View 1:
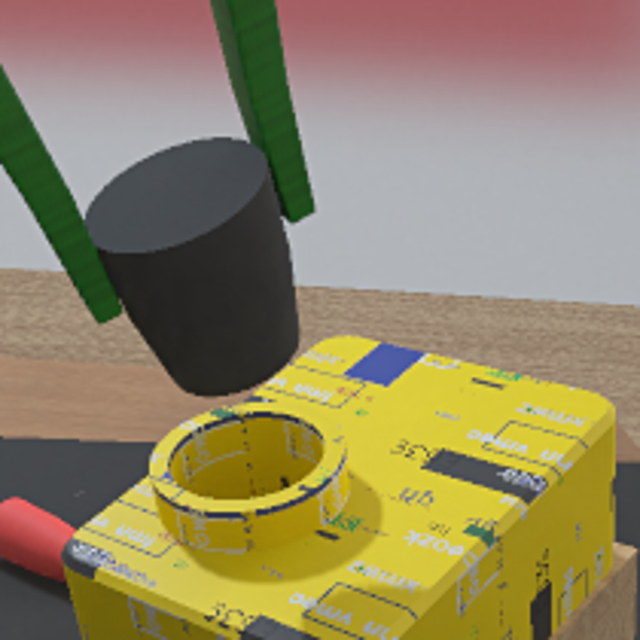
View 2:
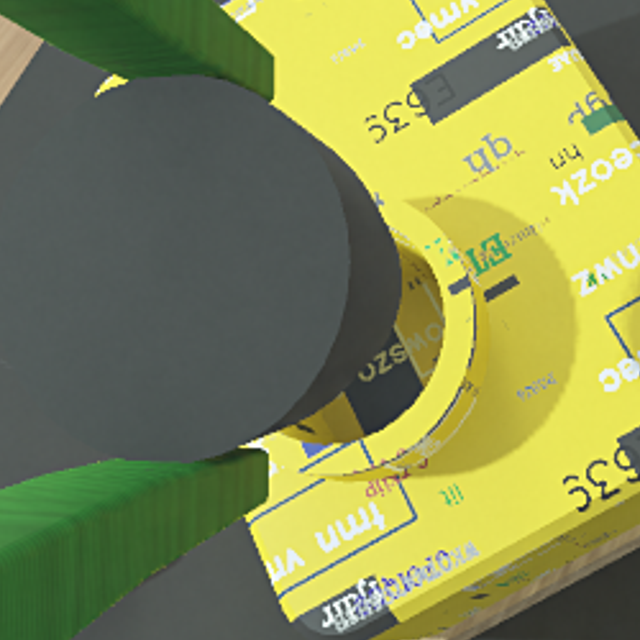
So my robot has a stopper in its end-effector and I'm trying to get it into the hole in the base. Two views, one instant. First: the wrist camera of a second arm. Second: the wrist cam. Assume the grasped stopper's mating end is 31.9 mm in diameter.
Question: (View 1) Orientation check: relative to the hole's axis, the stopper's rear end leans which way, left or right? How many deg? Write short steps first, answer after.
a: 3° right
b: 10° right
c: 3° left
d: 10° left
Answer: Leading end at x=234, y=352
30 mm back along its center line: x=184, y=221
If it were straight, that would be at x=211, y=205
The difference has a component of 29.5 px left
At about 5.68 px/mm, that's 29.5 / 5.68 = 5.2 mm
Its rear end leans asin(5.2 / 30) = 10° that way, so its leading end points right
So: d
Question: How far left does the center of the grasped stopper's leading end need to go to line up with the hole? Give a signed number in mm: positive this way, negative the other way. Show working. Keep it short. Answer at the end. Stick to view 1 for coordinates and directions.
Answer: Leading end at x=234, y=352, hole at x=245, y=454
Gap along the axis ≈ 26.4 mm
Pushed straight in, it lands at x=252, y=466
Its miss has a component of 5.0 px right
Scale that way ≈ 4.98 px/mm
Offset = 5.0 / 4.98 = 1.0 mm
So: 1.0
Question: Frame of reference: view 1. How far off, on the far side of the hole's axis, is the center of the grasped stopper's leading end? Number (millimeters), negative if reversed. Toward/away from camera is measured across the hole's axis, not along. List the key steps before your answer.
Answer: View 1: leading end at x=234, y=352, hole at x=245, y=454
View 2: leading end at x=295, y=282, hole at x=332, y=326
Let g be the gap along the axis, d the offset away from view 1's camera, and s the offset to the right in view 1
s ≈ 1.0 mm
In view 1 it looks 19.5 mm out along the axis: 0.84 g + 0.54 d = 19.5
In view 2 it looks 6.3 mm out along the axis: 0.4 g + 0.9 d + 0.2 s = 6.3
Solving: g = 26.4 mm, d = -5.0 mm
So: -5.0
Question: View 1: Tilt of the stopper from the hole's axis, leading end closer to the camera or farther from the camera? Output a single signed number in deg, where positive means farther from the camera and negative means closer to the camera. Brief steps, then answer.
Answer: If it were straight, the stopper would be seen about 61° from end-on
It's seen about 55° from end-on
Its rear end leans 61 - 55 = 6° closer to the camera, so its leading end points farther from the camera
So: 6
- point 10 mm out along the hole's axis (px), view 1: x=239, y=412
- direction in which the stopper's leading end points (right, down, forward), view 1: [0.37, 0.68, 0.63]
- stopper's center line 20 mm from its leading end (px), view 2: x=231, y=274
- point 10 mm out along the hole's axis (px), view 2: x=306, y=310
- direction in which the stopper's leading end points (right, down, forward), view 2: [0.28, 0.13, 0.95]
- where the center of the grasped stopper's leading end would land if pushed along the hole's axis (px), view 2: x=365, y=329
